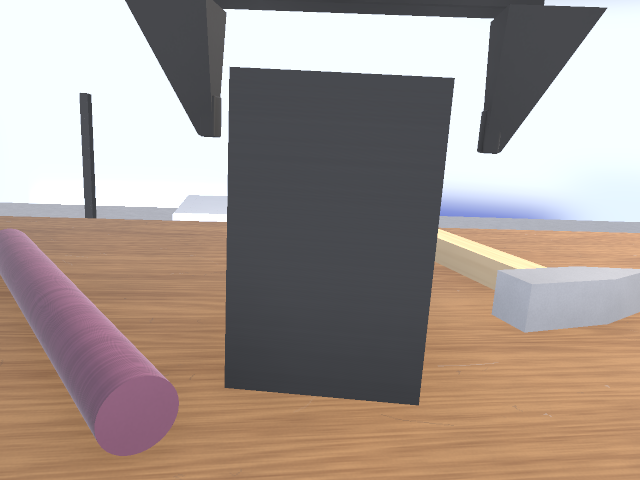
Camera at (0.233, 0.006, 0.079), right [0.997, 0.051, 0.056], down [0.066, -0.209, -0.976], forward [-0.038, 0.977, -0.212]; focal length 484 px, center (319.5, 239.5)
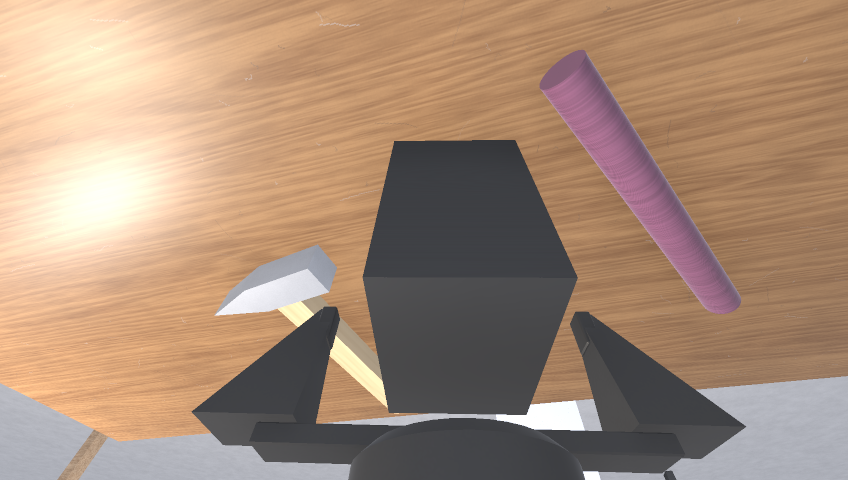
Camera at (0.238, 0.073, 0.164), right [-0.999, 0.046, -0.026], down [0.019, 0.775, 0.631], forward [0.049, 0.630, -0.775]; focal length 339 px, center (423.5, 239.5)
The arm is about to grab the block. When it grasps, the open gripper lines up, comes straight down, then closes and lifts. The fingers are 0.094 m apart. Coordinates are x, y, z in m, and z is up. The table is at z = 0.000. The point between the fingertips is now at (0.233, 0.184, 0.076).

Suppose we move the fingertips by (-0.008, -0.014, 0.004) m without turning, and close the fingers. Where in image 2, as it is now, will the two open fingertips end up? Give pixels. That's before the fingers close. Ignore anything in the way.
(350, 296) and (607, 301)

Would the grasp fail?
No

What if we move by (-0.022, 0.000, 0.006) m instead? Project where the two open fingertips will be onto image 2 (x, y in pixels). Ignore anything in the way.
(391, 323) and (635, 328)

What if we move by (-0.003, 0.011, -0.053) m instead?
(369, 248) and (542, 251)

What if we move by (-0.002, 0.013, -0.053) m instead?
(367, 251) and (539, 254)
